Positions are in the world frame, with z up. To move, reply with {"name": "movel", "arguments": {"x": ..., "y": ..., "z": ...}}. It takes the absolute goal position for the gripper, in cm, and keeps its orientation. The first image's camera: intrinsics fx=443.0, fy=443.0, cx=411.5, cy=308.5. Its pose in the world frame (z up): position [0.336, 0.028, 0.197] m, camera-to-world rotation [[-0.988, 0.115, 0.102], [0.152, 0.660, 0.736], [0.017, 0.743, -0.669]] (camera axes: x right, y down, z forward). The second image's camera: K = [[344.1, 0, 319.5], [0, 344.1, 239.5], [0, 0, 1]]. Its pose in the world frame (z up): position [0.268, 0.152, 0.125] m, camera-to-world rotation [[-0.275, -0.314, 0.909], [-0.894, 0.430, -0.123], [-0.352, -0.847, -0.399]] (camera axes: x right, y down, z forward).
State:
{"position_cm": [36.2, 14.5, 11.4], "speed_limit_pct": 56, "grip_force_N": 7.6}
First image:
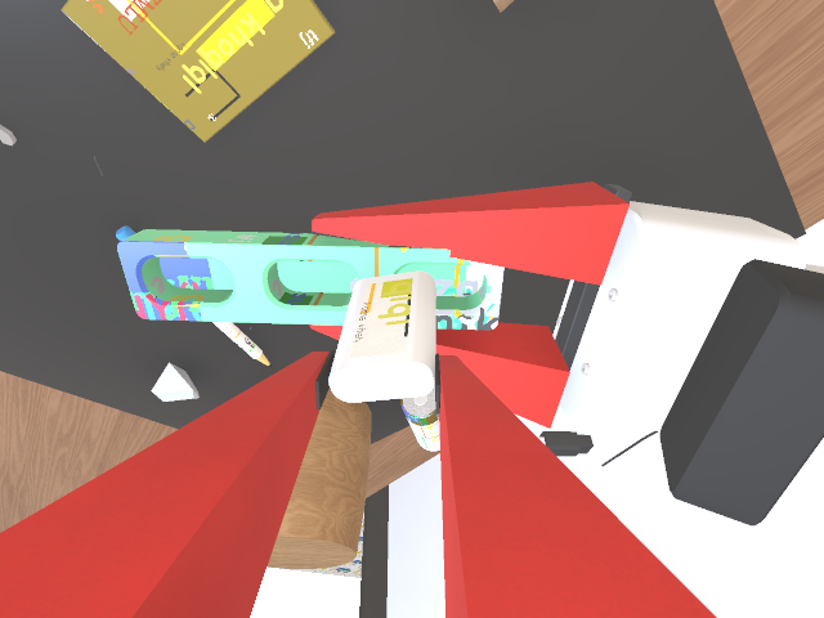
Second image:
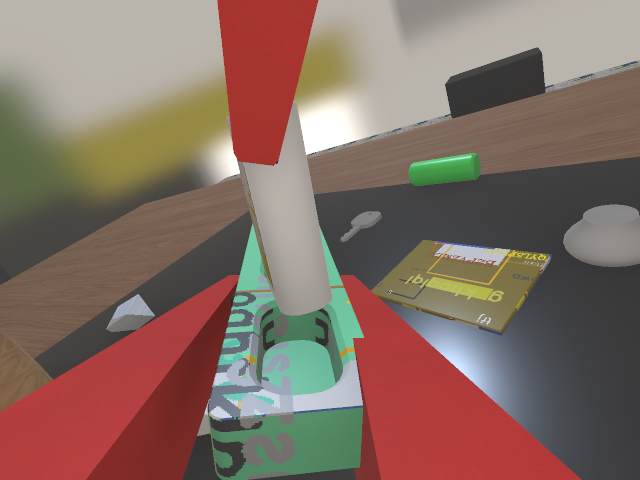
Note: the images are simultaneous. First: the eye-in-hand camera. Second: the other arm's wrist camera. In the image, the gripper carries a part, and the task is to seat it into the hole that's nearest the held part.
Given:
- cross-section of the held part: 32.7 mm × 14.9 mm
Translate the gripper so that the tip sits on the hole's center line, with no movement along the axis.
{"name": "movel", "arguments": {"x": 34.4, "y": 14.9, "z": 11.5}}
